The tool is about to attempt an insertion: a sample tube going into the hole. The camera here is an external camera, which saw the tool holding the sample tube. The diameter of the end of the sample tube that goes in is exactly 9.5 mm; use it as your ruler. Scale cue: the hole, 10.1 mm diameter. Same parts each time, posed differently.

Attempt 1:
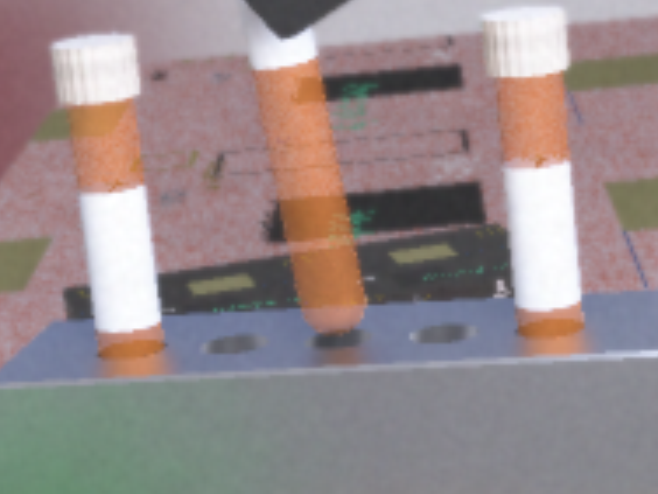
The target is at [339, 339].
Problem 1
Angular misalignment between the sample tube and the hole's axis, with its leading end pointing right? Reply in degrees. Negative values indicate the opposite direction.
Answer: 5

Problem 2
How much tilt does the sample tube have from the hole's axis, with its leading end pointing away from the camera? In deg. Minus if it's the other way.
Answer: 0

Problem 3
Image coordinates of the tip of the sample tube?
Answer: [339, 333]

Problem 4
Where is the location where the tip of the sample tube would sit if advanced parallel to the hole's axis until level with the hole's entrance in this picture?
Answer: [339, 338]

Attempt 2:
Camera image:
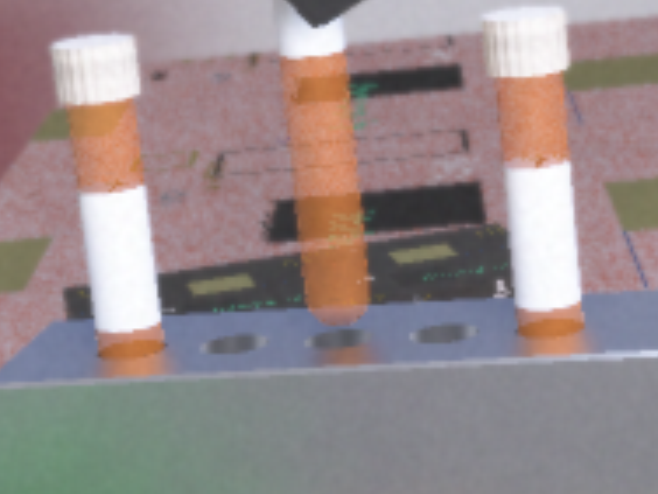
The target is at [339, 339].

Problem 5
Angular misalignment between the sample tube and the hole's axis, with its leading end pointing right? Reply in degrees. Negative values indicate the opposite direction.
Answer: 0

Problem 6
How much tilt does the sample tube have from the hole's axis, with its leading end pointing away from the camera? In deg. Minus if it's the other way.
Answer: 0

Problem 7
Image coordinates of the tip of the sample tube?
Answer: [341, 324]

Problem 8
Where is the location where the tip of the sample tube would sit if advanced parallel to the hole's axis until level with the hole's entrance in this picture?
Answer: [341, 331]

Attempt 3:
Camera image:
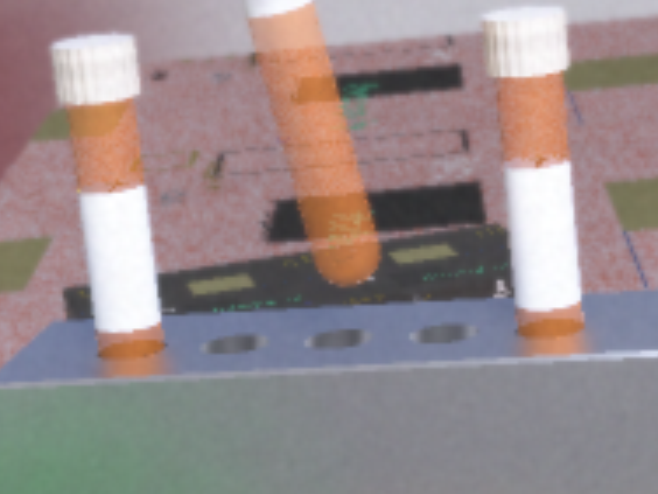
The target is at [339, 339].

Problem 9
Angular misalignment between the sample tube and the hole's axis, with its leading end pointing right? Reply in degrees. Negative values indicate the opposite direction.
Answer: 9

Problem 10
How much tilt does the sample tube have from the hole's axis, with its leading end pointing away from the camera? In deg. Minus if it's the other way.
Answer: 1

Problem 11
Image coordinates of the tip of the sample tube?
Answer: [355, 283]

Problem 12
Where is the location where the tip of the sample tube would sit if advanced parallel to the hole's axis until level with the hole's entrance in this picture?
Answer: [362, 350]

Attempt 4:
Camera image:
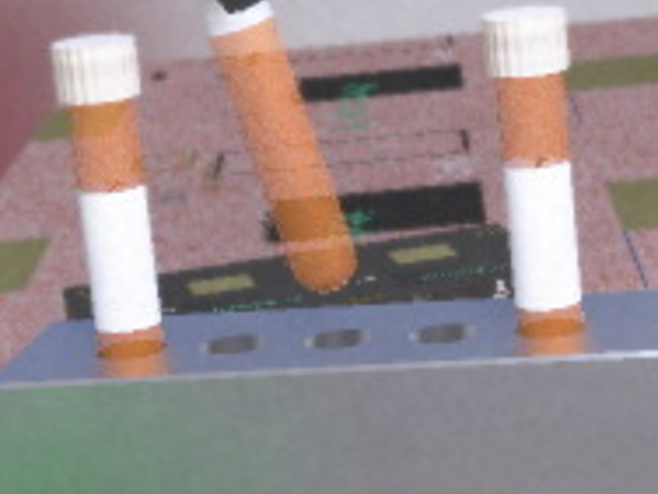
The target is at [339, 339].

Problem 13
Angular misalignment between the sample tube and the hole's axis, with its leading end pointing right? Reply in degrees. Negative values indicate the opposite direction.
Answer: 13

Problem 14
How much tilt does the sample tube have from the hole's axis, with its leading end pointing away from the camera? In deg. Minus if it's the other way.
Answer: 0

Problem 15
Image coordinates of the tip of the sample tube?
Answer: [333, 288]

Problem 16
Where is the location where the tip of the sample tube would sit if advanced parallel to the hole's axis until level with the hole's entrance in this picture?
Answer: [339, 338]

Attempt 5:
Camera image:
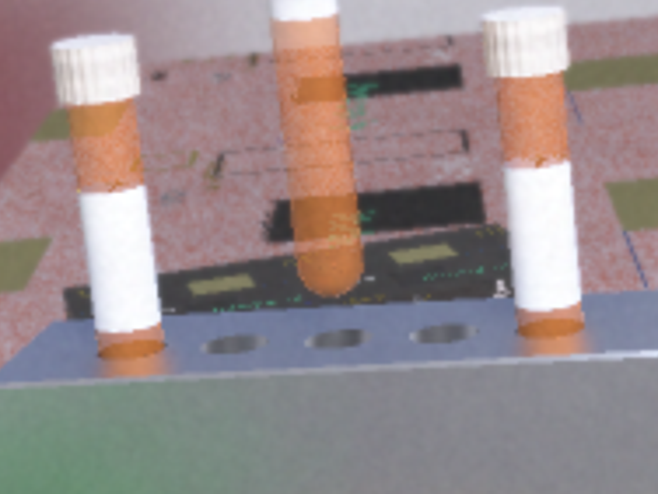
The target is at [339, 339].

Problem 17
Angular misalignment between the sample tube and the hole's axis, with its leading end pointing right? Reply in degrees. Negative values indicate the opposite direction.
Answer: 0

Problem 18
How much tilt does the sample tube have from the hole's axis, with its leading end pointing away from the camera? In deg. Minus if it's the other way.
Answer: 0

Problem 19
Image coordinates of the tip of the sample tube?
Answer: [333, 294]

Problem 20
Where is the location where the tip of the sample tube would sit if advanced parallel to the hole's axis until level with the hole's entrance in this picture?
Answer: [338, 343]

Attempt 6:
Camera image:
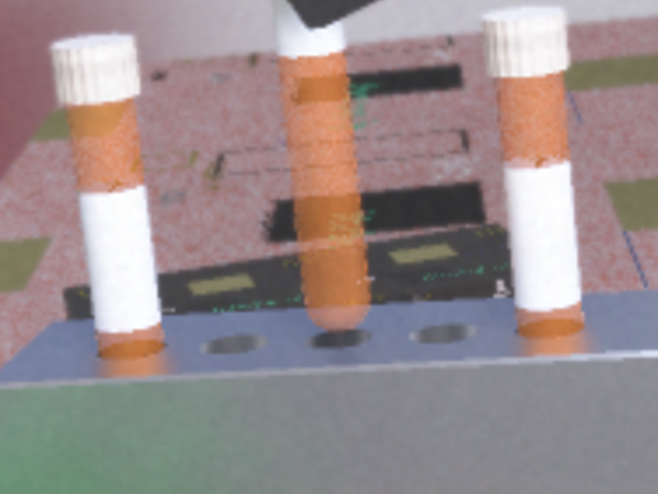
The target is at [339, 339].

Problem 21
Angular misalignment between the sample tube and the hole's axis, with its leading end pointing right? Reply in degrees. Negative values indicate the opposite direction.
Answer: 0

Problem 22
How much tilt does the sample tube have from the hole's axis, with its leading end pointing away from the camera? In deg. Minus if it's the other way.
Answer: 0

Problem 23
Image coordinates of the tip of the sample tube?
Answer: [340, 329]

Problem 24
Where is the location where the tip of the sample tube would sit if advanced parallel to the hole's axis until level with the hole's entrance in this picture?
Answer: [342, 345]

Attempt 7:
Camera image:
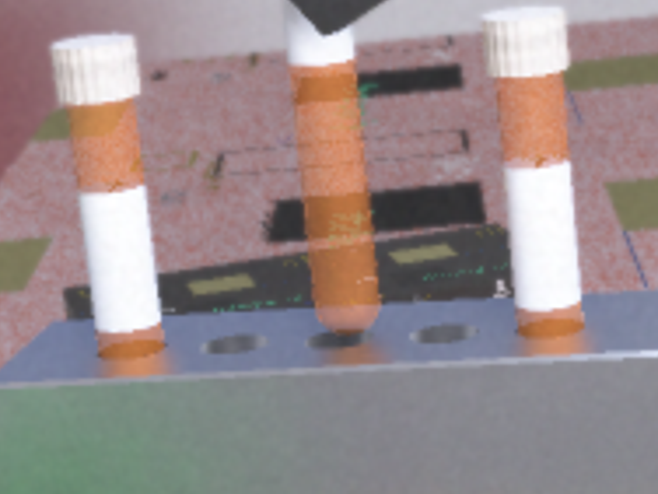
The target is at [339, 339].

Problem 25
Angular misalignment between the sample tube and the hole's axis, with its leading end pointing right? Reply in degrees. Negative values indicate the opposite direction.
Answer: 0

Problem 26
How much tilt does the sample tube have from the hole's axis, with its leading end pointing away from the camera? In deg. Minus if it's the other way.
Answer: 0

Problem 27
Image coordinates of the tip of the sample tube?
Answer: [350, 333]

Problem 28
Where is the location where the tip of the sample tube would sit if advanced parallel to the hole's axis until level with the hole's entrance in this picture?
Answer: [350, 334]

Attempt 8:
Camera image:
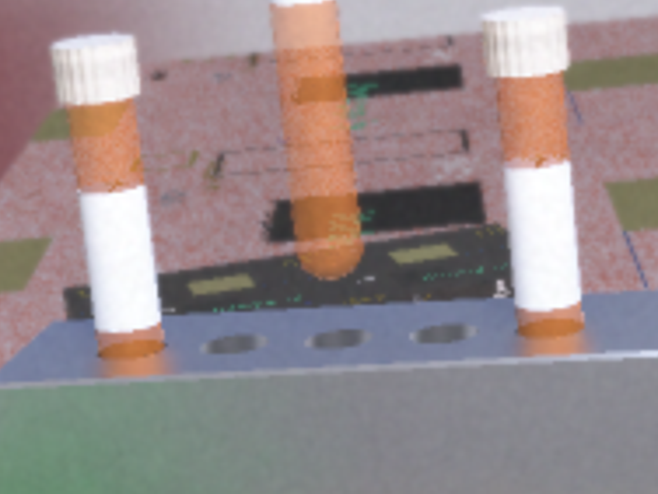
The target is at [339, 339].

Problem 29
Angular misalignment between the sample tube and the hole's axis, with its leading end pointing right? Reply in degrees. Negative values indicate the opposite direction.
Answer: 0

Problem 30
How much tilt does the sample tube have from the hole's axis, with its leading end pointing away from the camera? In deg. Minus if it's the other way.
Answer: 0

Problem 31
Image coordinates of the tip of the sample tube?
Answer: [332, 277]

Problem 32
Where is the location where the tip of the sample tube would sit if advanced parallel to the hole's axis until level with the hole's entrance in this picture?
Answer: [339, 339]
